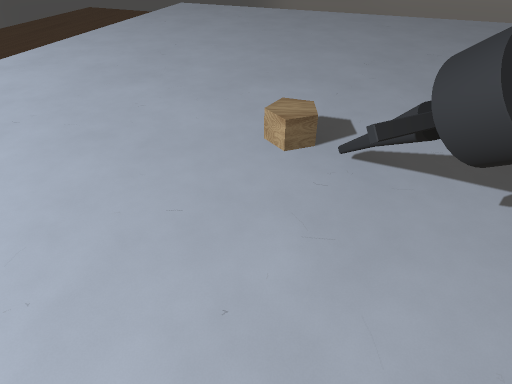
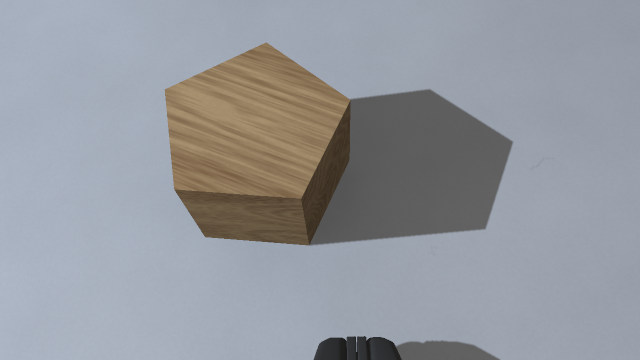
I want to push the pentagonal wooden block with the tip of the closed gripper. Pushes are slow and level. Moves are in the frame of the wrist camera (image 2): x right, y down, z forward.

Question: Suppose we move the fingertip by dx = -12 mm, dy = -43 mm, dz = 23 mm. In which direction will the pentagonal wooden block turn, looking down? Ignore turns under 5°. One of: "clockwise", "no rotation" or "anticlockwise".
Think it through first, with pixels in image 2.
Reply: The push goes from (356, 346) to (308, 162).
In image 2, it goes mostly up.
The center of mass is at (260, 151). Projected to the push's height, it's at (262, 160).
The push's line passes right of the center of mass.
Pushing up, right of the center of mass, turns it counterclockwise.
Answer: anticlockwise
